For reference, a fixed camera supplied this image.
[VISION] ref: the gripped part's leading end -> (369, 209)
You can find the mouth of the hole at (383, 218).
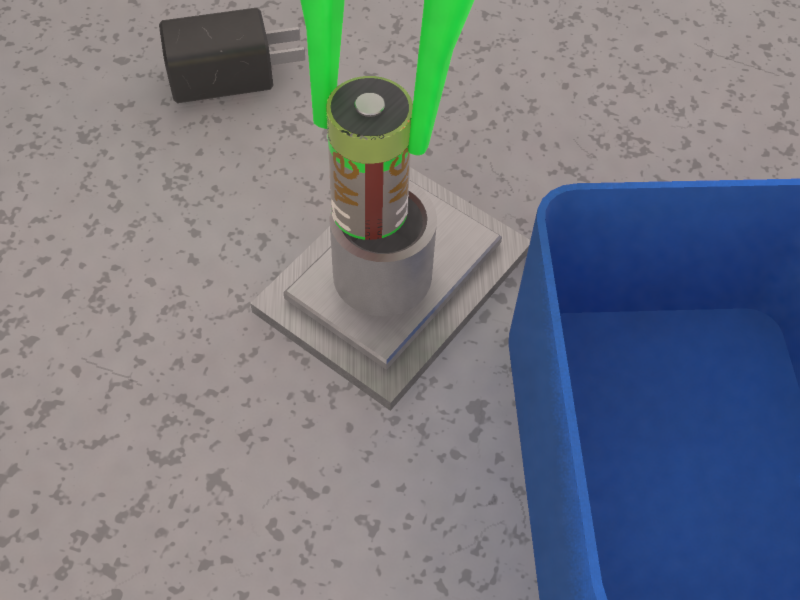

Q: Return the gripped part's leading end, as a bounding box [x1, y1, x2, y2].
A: [331, 180, 407, 240]
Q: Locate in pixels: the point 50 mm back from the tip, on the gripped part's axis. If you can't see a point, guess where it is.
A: (369, 106)
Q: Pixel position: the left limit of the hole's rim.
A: (343, 217)
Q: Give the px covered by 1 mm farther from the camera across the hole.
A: 2.3
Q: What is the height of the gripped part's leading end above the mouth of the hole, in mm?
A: 0.2 mm
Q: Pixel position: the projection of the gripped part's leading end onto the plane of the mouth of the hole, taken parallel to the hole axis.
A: (369, 210)
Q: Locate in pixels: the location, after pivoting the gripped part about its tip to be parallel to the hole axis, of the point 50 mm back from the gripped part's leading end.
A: (368, 105)
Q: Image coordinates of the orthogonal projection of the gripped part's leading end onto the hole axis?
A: (383, 217)
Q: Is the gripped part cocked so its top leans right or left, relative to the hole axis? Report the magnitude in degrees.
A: 0 degrees
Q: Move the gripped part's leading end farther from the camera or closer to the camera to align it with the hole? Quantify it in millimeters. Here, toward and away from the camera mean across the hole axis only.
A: Closer, 3.5 mm
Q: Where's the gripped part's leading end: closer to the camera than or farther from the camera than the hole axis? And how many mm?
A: Farther, 3.5 mm
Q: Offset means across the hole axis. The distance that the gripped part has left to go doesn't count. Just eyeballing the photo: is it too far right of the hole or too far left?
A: It's too far left.
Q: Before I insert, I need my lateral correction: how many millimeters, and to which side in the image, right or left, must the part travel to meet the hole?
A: 4.7 mm, right
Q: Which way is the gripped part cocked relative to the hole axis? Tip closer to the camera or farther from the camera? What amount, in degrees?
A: 0 degrees
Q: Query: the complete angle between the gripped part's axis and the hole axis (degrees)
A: 0 degrees
